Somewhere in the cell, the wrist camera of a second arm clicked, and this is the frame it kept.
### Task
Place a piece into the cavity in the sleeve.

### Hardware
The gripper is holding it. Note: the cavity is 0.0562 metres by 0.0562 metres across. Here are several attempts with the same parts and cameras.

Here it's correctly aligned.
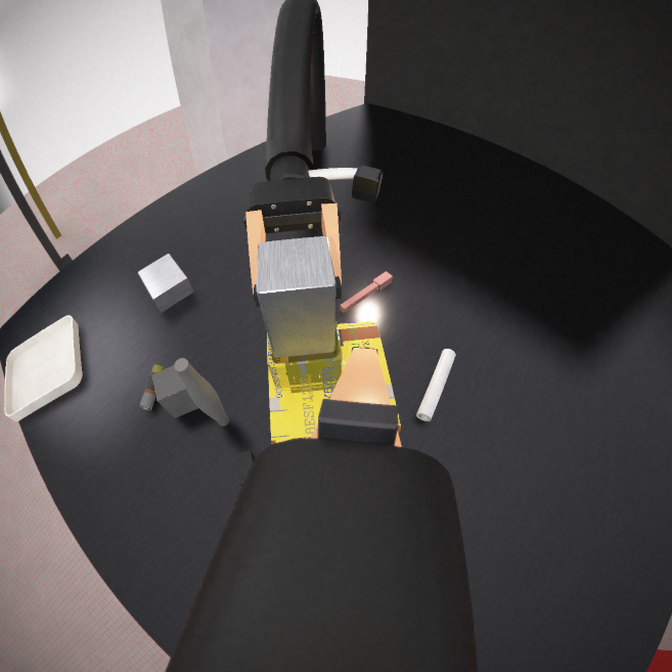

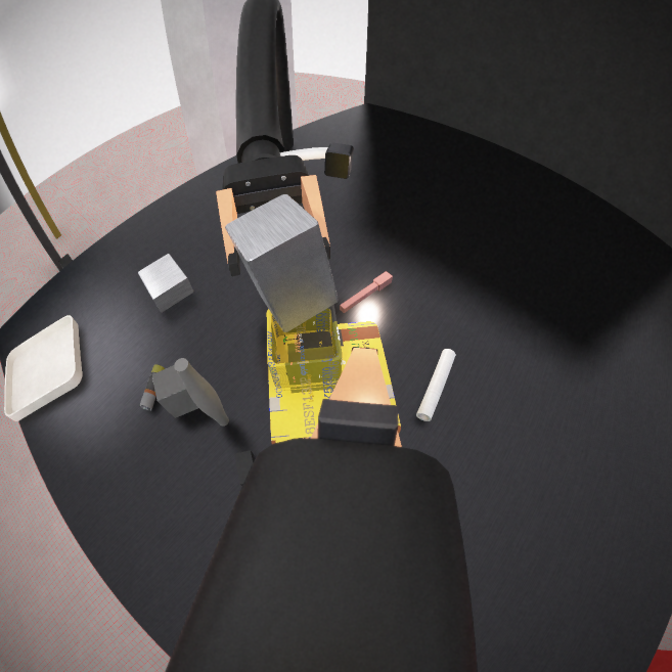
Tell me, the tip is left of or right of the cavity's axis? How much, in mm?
Left, 0.1 mm
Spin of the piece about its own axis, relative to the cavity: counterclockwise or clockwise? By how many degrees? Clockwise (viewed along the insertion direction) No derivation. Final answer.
Counterclockwise, 24°
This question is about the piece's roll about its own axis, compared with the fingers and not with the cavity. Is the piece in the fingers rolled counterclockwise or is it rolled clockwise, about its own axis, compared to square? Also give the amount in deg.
Counterclockwise, 18°
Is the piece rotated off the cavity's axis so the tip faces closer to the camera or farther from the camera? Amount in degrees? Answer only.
0°
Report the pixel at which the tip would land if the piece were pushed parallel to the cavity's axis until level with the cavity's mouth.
(300, 318)
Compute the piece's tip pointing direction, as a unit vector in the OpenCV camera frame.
[0.18, 0.53, 0.83]
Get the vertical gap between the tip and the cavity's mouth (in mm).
28.8 mm

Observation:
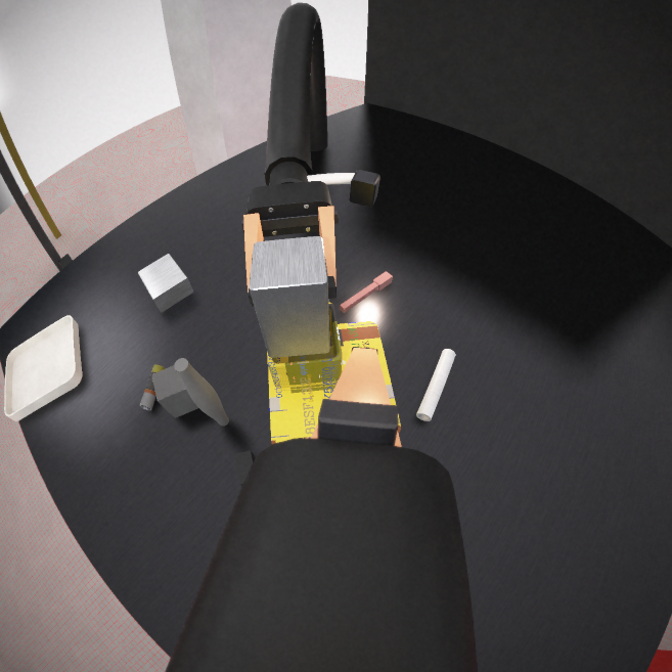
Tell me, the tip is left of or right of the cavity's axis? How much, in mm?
Left, 3.6 mm
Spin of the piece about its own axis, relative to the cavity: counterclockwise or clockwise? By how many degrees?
Clockwise, 1°
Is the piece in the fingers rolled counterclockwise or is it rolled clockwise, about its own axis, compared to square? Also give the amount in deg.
Clockwise, 1°
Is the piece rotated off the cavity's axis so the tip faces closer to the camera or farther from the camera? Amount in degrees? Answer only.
Closer, 2°
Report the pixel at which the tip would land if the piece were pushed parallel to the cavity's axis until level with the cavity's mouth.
(298, 333)
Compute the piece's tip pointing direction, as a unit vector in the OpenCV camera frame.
[0.02, 0.59, 0.80]
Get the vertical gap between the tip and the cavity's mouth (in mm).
3.0 mm

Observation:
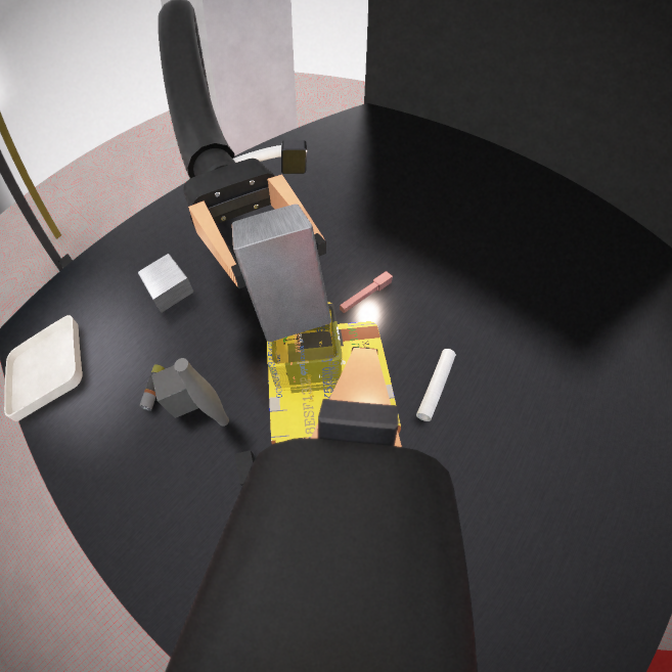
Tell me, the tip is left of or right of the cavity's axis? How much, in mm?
Left, 5.4 mm
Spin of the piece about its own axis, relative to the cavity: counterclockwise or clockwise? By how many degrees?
Counterclockwise, 10°
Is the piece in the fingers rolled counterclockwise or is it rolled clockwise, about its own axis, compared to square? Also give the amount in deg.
Clockwise, 13°
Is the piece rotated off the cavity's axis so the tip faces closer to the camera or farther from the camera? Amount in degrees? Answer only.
Closer, 14°
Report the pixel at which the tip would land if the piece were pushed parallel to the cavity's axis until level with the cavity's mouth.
(296, 333)
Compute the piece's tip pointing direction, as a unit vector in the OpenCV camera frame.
[0.15, 0.72, 0.68]
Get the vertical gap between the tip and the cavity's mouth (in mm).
28.0 mm

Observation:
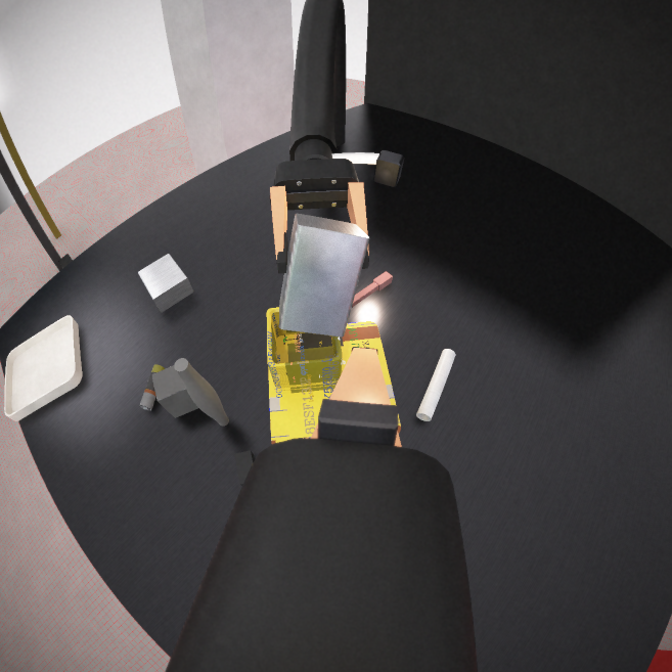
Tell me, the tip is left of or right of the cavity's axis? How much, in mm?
Right, 7.6 mm
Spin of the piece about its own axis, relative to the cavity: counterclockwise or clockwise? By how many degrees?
Clockwise, 2°
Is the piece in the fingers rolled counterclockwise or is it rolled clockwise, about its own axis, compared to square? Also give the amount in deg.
Counterclockwise, 3°
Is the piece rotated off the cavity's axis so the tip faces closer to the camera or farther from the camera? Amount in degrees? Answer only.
Closer, 25°
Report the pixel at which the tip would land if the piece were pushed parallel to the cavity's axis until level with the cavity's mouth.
(310, 331)
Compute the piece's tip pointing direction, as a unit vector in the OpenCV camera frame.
[-0.21, 0.85, 0.48]
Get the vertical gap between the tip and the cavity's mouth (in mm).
18.8 mm
